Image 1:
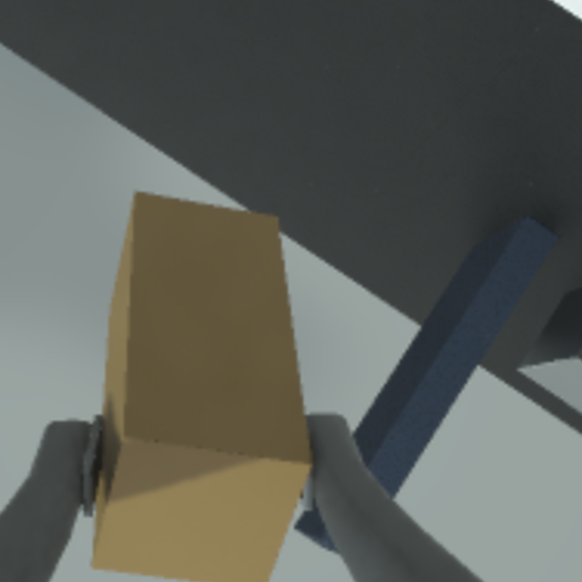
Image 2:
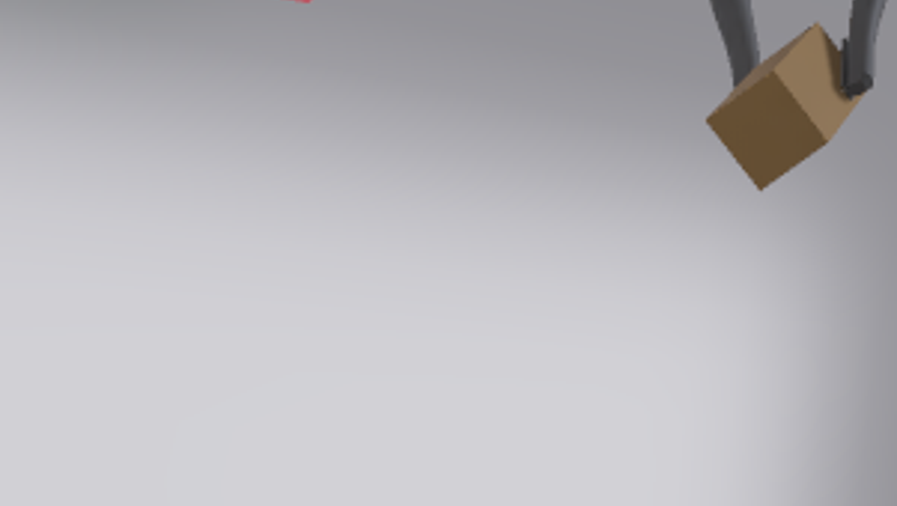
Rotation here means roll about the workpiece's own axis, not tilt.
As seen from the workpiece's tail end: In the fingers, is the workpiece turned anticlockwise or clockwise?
clockwise
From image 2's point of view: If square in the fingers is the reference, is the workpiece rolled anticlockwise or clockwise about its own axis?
anticlockwise
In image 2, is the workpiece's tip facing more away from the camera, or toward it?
toward
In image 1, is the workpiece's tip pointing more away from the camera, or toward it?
away
